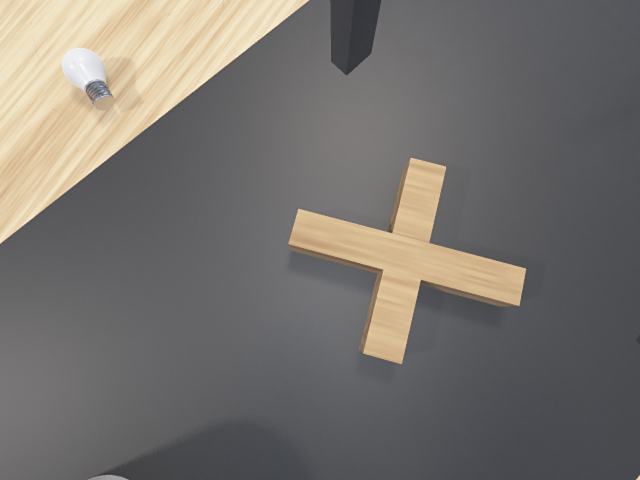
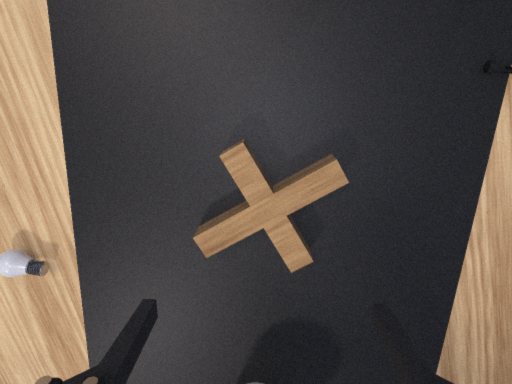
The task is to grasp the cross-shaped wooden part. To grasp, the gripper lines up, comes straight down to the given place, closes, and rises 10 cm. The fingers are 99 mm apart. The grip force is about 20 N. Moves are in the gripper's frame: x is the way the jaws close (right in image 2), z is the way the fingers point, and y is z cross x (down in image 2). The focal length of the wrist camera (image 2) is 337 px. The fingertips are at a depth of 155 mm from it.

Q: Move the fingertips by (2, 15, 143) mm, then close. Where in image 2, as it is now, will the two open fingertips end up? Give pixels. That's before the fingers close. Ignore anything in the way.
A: (211, 224) and (323, 226)

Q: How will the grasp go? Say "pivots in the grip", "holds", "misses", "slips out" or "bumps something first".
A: bumps something first

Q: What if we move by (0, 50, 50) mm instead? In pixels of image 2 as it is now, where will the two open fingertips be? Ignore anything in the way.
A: (187, 327) and (340, 331)

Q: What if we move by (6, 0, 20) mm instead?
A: (179, 285) and (371, 289)

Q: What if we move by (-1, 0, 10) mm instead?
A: (161, 296) and (363, 299)

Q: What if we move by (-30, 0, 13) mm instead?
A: (105, 291) and (302, 294)

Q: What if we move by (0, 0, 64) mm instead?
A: (187, 247) and (341, 250)

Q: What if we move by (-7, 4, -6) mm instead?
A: (137, 324) and (358, 328)

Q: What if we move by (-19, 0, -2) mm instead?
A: (114, 310) and (330, 314)
